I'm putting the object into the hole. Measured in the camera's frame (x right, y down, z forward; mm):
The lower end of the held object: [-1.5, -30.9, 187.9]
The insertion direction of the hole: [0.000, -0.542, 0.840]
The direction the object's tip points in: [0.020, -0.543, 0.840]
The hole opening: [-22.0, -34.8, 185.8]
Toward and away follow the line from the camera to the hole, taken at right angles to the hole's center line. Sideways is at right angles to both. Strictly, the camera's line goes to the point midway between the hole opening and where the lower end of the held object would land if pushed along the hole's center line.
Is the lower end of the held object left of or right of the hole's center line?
Right
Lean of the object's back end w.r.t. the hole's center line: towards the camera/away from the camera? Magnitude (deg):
Away, 0.2°
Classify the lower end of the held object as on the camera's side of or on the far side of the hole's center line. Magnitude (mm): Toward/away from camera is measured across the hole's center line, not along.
Far side, 1.1 mm
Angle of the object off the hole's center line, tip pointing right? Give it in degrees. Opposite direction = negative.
1.1
